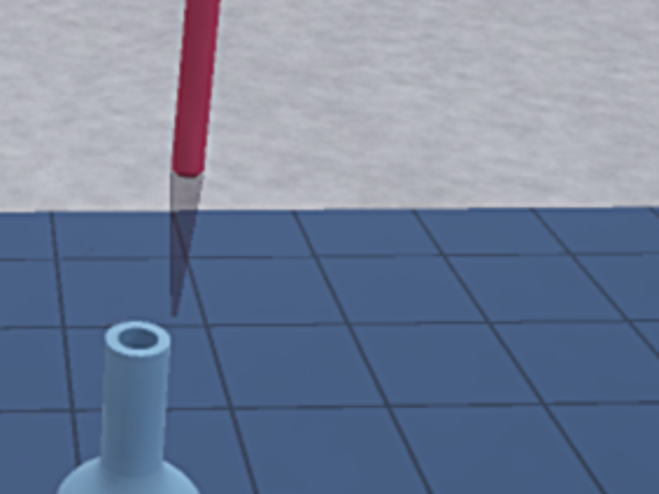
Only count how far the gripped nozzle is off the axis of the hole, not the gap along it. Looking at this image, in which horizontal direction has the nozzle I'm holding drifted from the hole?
To the right.
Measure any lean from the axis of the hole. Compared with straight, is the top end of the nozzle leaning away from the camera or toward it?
Away
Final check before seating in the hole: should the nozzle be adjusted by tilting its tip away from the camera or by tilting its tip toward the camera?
It should be adjusted by tilting its tip 8° away from the camera.
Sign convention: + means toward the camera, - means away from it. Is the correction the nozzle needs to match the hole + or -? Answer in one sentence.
The correction is -.
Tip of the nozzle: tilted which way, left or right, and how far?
2° to the left
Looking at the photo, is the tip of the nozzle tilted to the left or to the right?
To the left.
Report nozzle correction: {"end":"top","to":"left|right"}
{"end":"top","to":"left"}
